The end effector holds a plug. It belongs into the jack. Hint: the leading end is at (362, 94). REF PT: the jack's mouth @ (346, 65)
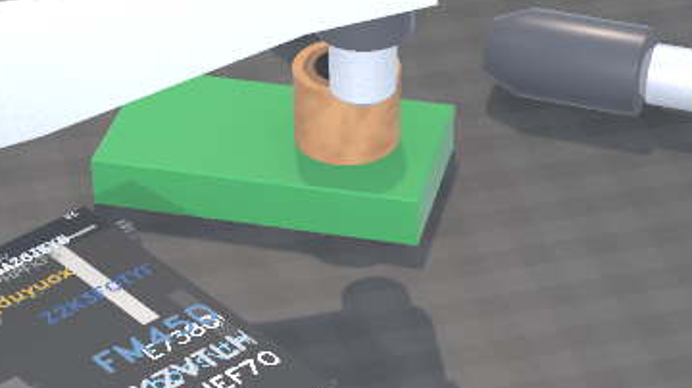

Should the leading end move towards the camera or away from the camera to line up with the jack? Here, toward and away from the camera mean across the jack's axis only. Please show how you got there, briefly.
Leading end at (362, 94), jack at (346, 65)
Gap along the axis ≈ 3.0 mm
Pushed straight in, it lands at (362, 108)
Its miss has a component of 43.2 px towards the camera
Scale that way ≈ 2.97 px/mm
Offset = 43.2 / 2.97 = 14.5 mm
=> Away

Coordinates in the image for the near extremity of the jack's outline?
(346, 83)

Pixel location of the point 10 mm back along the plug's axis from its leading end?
(363, 44)

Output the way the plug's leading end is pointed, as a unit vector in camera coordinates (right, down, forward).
[0.00, 0.77, 0.64]

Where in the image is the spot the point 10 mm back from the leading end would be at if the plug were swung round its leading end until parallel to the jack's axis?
(362, 44)
